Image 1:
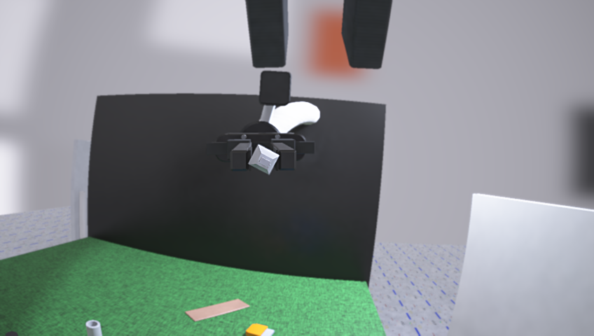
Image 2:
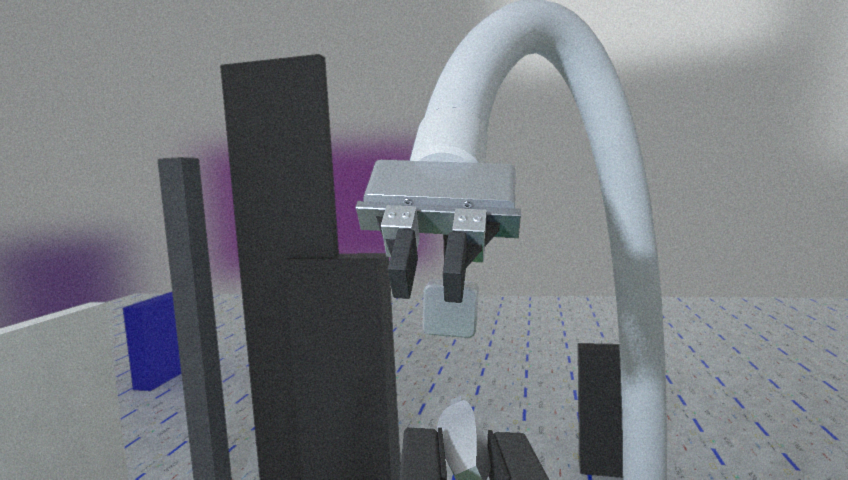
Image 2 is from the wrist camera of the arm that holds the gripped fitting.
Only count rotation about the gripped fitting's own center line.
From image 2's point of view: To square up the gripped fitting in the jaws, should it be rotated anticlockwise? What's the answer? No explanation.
No

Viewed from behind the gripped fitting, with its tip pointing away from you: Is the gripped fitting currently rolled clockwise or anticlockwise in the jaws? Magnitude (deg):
Anticlockwise, 28°

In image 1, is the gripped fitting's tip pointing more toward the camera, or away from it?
Toward
